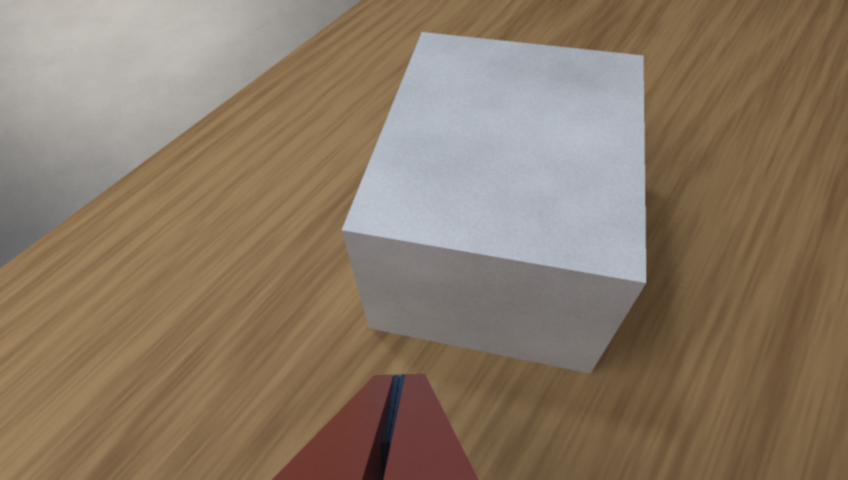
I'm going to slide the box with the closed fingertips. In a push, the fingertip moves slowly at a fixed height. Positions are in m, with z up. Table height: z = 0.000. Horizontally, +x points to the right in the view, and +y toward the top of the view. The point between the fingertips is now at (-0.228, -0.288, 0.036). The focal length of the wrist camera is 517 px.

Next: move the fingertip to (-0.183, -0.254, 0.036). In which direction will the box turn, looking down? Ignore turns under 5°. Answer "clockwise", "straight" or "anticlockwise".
anticlockwise
